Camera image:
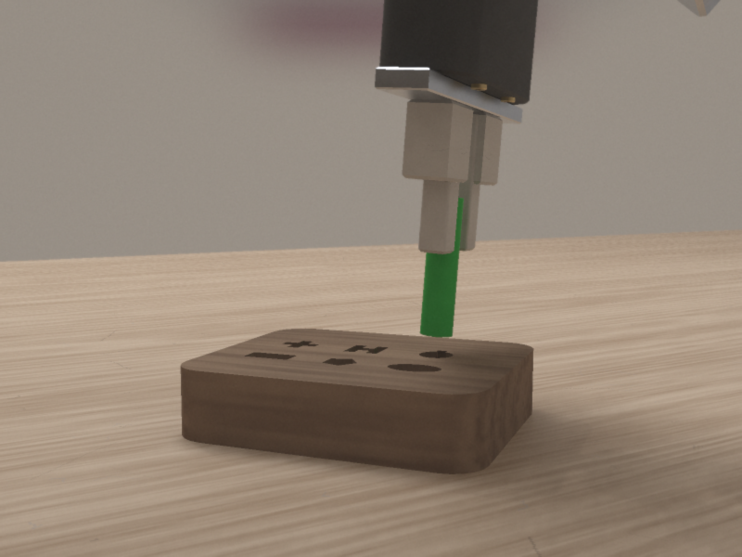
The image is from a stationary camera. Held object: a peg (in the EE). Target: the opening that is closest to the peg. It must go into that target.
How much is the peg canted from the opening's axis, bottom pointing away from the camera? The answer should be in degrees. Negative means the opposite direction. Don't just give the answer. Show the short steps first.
If it were straight, the peg would be seen about 80° from end-on
It's seen about 81° from end-on
Its top leans 81 - 80 = 1° away from the camera, so its bottom points towards the camera
Answer: -1
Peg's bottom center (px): (436, 334)
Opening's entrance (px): (436, 354)
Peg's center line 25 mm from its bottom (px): (442, 260)
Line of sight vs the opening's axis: 79°
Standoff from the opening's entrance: 6.9 mm
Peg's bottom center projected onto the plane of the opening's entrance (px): (435, 354)
